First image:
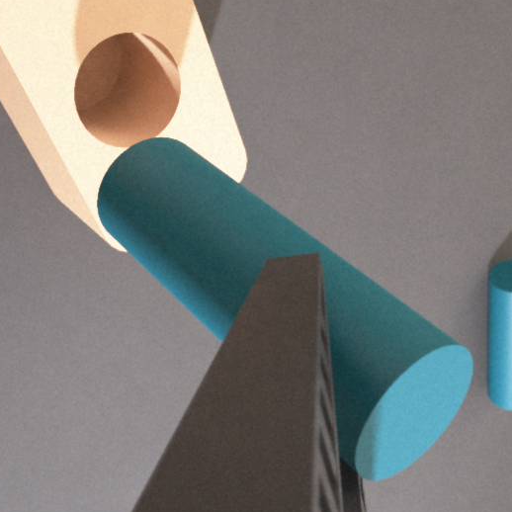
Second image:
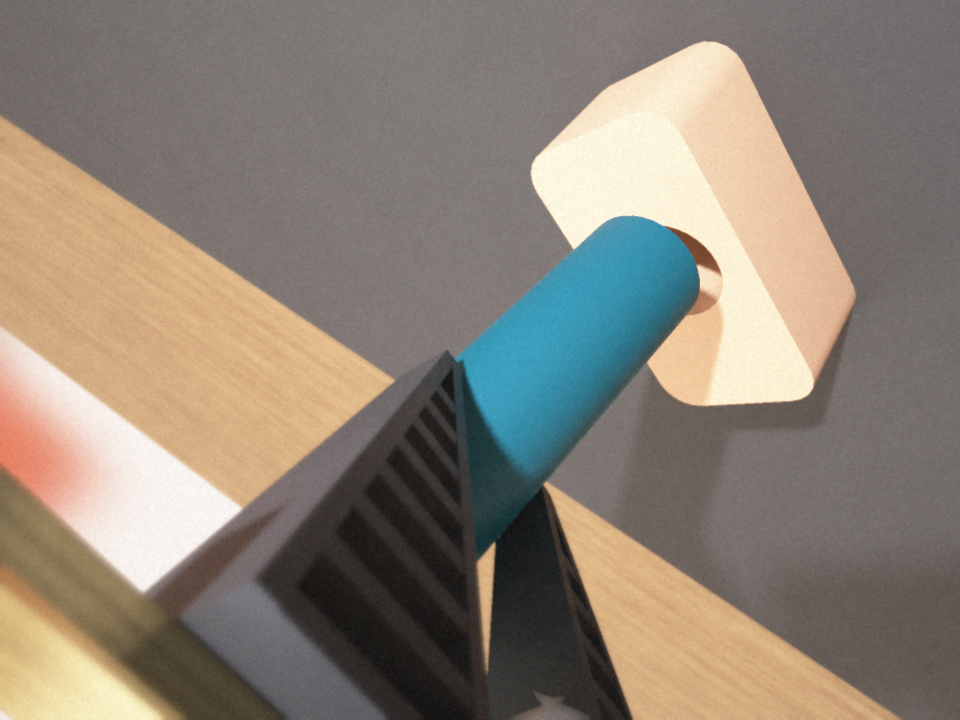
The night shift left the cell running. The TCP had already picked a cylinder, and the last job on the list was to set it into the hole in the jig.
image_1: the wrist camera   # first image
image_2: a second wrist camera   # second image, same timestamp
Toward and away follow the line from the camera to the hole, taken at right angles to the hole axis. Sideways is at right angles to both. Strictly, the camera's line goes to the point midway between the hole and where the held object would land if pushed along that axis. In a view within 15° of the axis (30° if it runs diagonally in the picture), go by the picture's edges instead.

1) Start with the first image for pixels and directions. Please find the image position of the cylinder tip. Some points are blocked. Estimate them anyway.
[151, 192]
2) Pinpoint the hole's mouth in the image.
[129, 91]
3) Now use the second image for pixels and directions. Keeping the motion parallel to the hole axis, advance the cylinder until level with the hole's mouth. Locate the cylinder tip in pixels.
[682, 216]
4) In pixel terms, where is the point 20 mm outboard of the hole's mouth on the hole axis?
[635, 318]
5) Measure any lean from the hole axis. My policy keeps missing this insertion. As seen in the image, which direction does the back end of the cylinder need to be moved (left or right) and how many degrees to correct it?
Right, 4.9 degrees
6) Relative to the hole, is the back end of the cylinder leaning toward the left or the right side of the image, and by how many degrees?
Toward the left side, 4.9 degrees
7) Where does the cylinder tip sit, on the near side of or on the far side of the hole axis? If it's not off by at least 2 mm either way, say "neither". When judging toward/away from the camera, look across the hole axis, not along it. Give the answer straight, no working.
near side
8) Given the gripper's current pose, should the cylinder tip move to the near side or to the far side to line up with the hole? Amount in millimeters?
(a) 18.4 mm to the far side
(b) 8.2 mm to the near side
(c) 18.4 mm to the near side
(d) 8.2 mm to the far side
a
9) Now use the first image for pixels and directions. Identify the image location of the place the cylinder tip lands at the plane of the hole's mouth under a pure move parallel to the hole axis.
[110, 162]
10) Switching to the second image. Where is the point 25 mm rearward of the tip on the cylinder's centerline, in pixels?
[584, 330]
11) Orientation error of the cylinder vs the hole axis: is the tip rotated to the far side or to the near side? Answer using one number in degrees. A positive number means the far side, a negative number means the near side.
3.4
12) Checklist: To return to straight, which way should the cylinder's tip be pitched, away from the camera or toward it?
The tip should be pitched 3.4° toward the camera.
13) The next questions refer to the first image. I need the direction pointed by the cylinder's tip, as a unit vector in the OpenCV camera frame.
[-0.64, -0.49, 0.59]
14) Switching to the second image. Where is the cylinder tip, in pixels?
[642, 270]
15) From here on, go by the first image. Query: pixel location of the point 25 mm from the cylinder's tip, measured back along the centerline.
[208, 240]
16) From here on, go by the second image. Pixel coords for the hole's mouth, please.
[668, 271]
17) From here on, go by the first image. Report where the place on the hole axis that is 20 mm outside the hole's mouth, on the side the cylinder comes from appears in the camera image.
[168, 113]
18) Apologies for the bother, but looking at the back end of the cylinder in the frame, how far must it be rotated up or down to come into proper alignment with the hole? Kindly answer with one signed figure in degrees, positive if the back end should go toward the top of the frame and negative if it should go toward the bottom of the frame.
+3.2°
